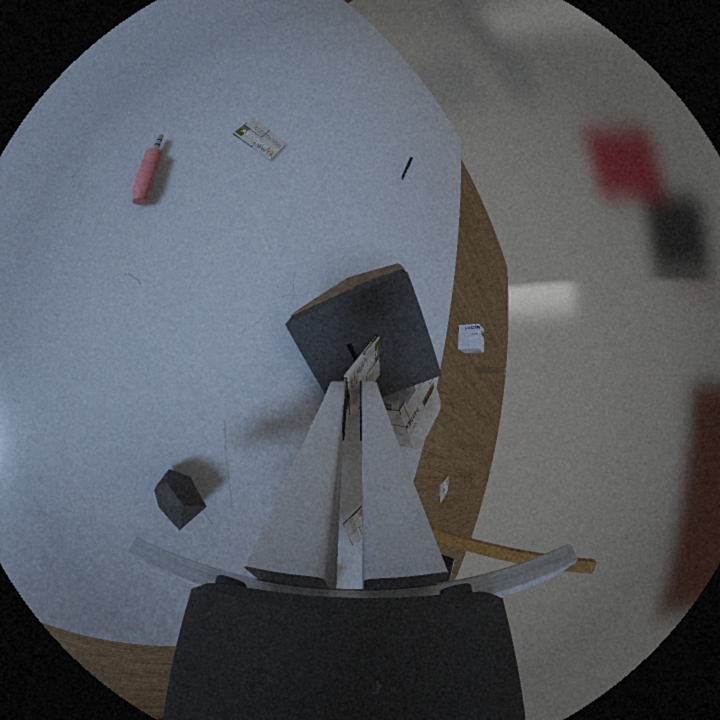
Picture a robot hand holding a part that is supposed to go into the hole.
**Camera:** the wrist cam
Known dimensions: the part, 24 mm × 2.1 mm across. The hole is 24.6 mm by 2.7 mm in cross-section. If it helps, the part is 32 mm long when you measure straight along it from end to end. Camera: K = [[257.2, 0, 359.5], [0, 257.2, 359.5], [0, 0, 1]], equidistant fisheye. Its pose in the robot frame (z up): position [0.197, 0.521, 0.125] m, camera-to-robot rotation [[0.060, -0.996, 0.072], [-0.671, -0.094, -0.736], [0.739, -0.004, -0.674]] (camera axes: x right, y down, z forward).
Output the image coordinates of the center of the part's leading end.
(377, 355)
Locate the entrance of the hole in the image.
(358, 363)
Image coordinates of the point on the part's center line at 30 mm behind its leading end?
(350, 394)
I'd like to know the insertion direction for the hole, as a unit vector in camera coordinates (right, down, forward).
[0.00, -0.46, 0.89]
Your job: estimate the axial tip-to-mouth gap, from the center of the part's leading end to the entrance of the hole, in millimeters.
4.9 mm
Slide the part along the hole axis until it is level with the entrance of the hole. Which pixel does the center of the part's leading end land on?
(377, 351)
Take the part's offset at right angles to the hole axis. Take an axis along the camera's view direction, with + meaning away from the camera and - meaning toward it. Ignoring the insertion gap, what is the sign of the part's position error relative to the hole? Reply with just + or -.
-
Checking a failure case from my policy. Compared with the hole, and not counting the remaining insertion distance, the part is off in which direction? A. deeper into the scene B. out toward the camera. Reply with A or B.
B
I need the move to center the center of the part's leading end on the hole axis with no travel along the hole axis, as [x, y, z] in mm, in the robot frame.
[-6.4, 3.9, -9.6]
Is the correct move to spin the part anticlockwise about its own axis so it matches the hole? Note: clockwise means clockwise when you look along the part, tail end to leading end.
Yes
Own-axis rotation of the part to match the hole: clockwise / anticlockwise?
Anticlockwise
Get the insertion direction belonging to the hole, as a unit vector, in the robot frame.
[0.52, -0.61, -0.60]
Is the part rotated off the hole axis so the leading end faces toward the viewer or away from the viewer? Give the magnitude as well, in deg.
Toward, 9.7°
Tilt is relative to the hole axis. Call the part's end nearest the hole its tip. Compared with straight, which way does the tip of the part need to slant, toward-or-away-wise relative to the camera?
Away from the camera
